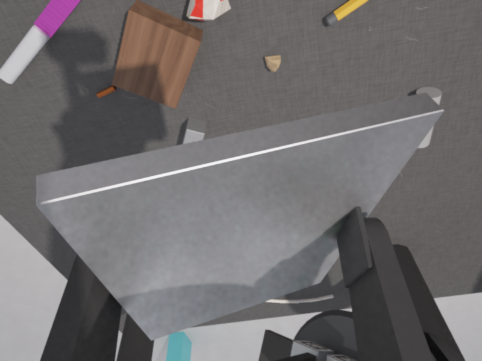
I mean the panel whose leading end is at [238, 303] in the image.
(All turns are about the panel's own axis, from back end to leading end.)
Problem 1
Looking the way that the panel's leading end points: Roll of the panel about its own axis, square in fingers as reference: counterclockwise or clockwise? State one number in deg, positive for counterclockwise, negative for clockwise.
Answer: 18.2

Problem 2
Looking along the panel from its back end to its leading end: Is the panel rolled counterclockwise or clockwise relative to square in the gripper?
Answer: counterclockwise

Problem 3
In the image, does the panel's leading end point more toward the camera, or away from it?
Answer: away

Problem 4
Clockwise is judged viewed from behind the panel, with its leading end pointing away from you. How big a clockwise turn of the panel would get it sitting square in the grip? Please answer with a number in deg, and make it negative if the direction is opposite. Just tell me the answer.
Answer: 18.2
